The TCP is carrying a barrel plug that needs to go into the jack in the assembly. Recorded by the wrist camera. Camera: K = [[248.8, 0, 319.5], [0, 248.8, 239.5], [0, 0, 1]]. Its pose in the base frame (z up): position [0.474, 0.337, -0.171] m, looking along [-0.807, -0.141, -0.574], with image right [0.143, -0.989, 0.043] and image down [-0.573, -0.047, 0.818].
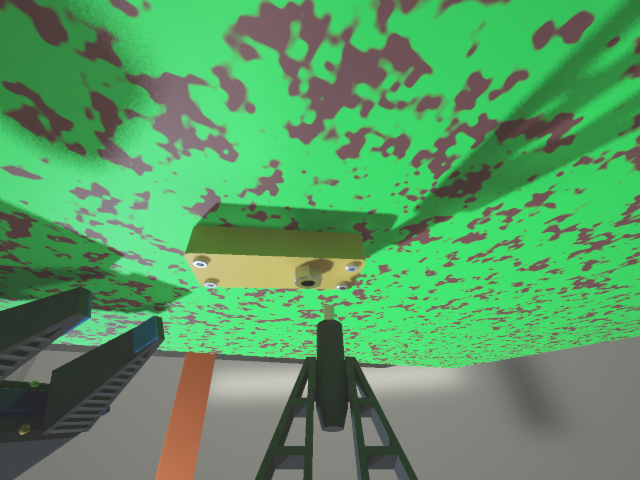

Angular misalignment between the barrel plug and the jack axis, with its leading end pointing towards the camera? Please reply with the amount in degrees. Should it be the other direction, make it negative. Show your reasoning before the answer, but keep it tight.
If it were straight, the barrel plug would be seen about 70° from end-on
It's seen about 56° from end-on
Its tail end leans 70 - 56 = 14° towards the camera, so its leading end points away from the camera
Answer: -14
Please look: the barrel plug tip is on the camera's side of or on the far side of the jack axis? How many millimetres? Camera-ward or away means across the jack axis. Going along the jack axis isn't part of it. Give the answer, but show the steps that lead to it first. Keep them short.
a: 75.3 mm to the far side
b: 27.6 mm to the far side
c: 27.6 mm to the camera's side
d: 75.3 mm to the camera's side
Leading end at (328, 306), jack at (308, 283)
Gap along the axis ≈ 0.6 mm
Pushed straight in, it lands at (328, 305)
Its miss has a component of 22.9 px away from the camera
Scale that way ≈ 0.83 px/mm
Offset = 22.9 / 0.83 = 27.6 mm
Answer: b
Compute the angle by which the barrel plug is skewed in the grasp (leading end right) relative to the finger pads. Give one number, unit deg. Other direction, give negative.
0
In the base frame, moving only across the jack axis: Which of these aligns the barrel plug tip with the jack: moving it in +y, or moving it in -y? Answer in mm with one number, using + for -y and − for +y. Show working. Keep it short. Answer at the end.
Move right ≈ -9.2 mm, along [0.16, -0.99, 0.00]
Move away from the camera ≈ -27.7 mm, along [-0.99, -0.16, 0.00]
y: -9.2 × -0.99 + -27.7 × -0.16 = 13.5 mm
Answer: -13.5
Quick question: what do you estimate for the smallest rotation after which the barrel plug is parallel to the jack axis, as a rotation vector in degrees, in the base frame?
[4, -13, 0]
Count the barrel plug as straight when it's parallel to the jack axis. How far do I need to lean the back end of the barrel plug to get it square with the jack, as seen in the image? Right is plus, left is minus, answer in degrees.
2°
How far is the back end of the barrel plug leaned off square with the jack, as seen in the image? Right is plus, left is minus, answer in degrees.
-2°
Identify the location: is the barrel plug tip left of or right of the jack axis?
Right
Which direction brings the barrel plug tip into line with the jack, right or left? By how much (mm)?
Left, 9.2 mm
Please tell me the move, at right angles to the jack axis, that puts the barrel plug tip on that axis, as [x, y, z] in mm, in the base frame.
[25.9, 13.5, 0.0]
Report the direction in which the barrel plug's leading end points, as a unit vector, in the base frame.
[-0.23, -0.08, -0.97]
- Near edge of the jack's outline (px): (307, 280)
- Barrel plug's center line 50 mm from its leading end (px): (332, 424)
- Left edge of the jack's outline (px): (301, 283)
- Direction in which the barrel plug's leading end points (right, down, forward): [0.00, -0.66, 0.75]
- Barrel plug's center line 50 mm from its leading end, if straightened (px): (336, 427)
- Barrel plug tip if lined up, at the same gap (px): (308, 284)
